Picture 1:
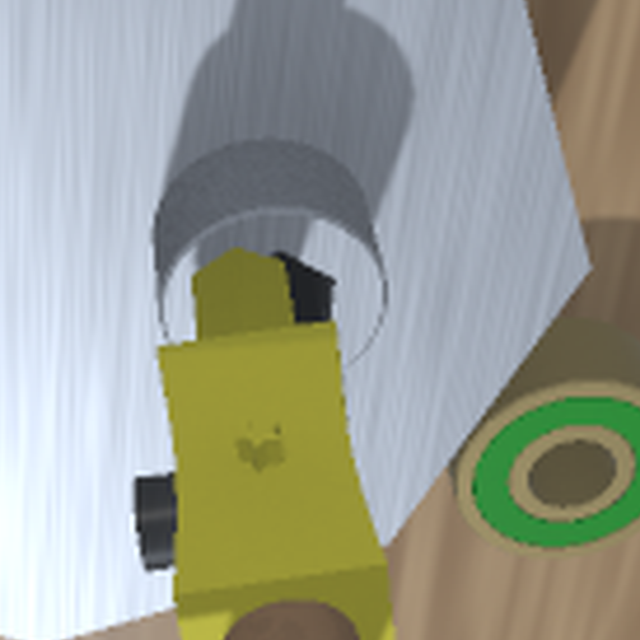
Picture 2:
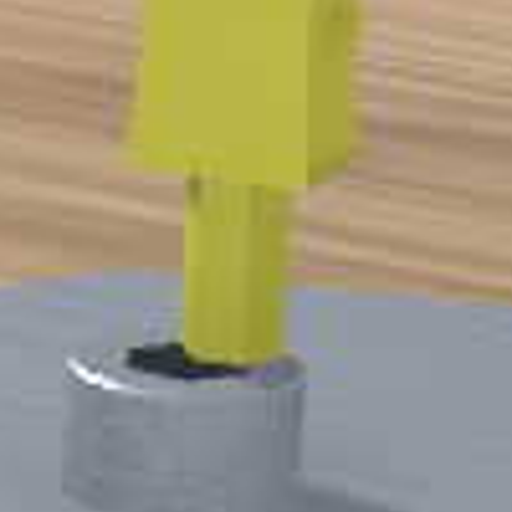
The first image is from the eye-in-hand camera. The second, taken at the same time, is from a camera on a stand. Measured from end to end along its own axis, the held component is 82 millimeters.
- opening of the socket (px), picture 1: (274, 306)
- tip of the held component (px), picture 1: (240, 287)
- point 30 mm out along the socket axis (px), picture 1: (317, 563)
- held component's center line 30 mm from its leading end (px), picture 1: (276, 547)
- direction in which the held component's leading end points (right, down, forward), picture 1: [-0.10, -0.57, 0.81]
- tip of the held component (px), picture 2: (231, 351)
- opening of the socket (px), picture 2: (187, 361)
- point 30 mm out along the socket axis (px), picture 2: (207, 2)
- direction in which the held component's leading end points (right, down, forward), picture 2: [-0.03, 0.97, 0.25]
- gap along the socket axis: 0.6 mm
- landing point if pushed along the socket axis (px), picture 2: (230, 358)
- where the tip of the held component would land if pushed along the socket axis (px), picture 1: (239, 283)
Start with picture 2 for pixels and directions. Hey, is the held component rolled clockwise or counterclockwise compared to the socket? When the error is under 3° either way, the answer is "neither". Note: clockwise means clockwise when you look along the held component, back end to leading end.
counterclockwise
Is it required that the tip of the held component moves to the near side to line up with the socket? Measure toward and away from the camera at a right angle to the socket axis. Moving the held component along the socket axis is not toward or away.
yes
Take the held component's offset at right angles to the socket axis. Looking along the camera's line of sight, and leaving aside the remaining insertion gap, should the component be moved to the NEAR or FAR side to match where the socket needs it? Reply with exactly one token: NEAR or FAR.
NEAR
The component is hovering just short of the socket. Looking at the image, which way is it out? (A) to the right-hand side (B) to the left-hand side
A
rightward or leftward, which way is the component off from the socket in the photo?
rightward
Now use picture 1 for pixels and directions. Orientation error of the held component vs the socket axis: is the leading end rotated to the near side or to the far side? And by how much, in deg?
0°
